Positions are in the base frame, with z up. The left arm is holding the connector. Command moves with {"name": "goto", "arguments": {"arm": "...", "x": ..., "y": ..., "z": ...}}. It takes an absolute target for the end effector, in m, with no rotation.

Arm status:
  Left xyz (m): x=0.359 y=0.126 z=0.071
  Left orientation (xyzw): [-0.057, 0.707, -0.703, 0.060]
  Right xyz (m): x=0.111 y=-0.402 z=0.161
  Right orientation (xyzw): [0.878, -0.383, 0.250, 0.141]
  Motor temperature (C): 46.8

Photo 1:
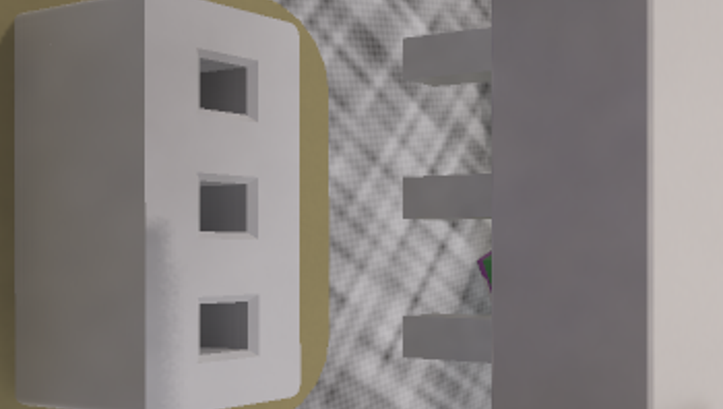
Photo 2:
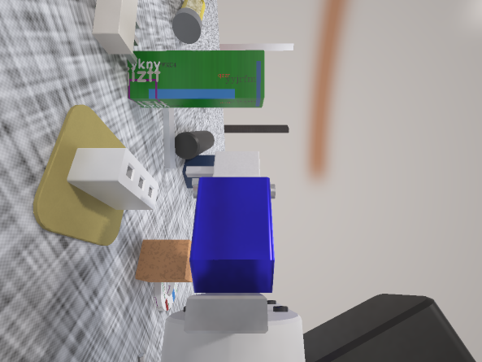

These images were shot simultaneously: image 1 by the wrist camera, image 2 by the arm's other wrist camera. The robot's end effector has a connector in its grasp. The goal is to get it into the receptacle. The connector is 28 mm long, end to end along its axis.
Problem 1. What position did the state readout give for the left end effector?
x=0.359 y=0.126 z=0.071
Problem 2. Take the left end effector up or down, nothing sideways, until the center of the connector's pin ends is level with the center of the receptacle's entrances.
{"name": "goto", "arguments": {"arm": "left", "x": 0.359, "y": 0.126, "z": 0.046}}
